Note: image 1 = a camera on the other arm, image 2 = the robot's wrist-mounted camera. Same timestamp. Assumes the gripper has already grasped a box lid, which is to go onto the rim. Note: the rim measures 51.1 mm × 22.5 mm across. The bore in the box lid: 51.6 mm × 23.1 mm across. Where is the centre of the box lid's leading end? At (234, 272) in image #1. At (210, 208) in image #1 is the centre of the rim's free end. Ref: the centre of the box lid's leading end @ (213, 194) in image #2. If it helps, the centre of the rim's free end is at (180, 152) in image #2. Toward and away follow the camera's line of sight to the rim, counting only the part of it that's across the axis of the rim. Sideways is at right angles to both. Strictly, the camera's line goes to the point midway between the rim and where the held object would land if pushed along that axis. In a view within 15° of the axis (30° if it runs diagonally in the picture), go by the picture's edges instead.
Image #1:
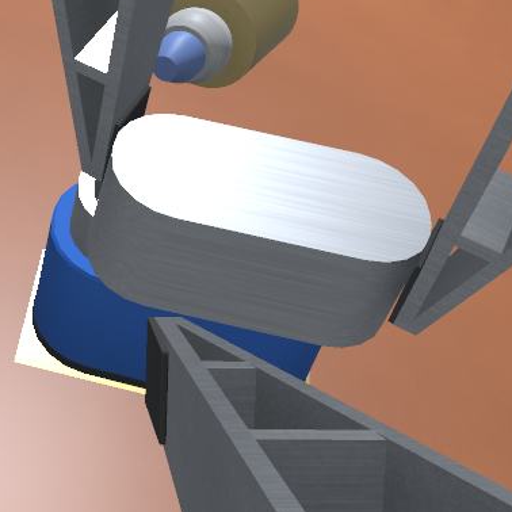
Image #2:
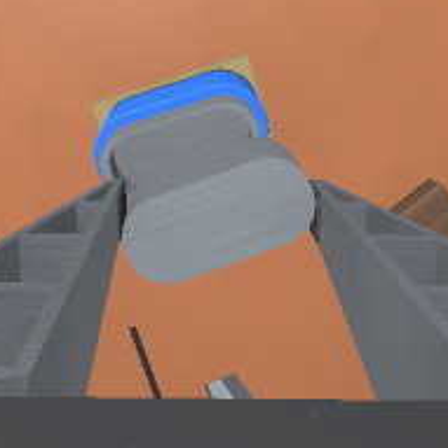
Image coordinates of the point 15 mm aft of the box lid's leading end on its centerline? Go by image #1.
(257, 216)
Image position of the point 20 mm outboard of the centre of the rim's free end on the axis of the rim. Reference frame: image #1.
(234, 133)
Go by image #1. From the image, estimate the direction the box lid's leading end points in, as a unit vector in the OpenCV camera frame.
[-0.12, 0.73, 0.67]
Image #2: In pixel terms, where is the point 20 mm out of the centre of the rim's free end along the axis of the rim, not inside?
(179, 172)
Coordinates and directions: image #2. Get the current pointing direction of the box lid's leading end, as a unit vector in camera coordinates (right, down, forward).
[-0.01, -0.14, 0.99]
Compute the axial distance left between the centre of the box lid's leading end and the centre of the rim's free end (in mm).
1.3
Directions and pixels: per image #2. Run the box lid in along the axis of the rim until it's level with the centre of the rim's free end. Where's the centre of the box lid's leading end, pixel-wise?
(213, 193)
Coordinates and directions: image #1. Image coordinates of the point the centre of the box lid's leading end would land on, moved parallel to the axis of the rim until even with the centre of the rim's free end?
(232, 277)
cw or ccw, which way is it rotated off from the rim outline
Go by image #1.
ccw
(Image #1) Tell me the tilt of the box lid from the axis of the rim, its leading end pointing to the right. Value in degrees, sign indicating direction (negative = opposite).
-1
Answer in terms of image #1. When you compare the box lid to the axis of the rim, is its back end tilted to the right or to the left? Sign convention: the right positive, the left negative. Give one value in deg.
+1
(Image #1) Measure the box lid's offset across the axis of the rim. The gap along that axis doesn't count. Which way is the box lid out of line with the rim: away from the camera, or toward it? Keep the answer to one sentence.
It is out of line toward the camera.
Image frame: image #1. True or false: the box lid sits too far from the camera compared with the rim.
False
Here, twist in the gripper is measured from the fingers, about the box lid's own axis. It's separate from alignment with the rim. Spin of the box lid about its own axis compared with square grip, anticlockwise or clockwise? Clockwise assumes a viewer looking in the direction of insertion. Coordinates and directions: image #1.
anticlockwise
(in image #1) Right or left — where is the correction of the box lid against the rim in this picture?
Left
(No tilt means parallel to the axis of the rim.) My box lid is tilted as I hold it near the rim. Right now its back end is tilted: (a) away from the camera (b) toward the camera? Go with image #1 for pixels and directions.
a
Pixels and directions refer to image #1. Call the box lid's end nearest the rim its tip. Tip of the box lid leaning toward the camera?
Yes
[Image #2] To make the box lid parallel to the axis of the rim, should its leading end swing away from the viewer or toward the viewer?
toward
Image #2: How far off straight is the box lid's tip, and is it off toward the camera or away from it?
2°, away from the camera
